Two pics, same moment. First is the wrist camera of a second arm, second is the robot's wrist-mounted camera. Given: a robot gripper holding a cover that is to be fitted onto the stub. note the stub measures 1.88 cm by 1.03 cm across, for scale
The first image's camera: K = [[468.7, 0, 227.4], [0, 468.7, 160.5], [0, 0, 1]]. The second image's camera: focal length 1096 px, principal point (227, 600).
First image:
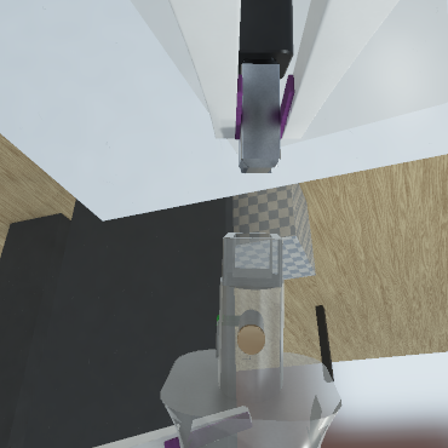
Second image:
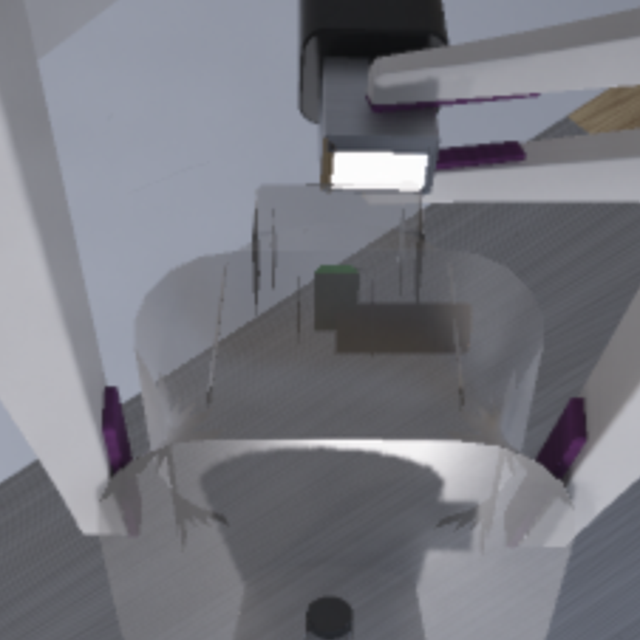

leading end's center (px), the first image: (252, 235)
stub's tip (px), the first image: (258, 170)
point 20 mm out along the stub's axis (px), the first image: (258, 243)
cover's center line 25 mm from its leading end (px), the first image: (251, 324)
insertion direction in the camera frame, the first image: [0.00, -0.99, 0.13]
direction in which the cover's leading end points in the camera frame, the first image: [0.02, -1.00, 0.09]
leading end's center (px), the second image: (337, 229)
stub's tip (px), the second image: (379, 171)
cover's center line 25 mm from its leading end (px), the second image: (335, 332)
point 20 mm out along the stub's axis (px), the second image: (384, 244)
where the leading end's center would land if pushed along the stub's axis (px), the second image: (335, 164)
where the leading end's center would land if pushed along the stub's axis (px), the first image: (252, 173)
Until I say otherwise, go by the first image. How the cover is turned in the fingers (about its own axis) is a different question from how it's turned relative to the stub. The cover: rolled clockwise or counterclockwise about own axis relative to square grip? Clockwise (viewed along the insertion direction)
counterclockwise
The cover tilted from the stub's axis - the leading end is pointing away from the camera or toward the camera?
toward
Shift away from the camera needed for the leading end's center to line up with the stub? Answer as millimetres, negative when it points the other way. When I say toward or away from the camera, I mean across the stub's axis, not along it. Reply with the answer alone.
-7.1
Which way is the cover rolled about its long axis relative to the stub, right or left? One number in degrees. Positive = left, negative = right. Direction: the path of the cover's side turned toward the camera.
3.5
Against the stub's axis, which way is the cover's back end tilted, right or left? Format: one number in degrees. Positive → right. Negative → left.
-1.3
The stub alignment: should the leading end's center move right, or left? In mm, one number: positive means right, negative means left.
1.6
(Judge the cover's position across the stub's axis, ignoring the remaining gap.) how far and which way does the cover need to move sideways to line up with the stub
1.6 mm right
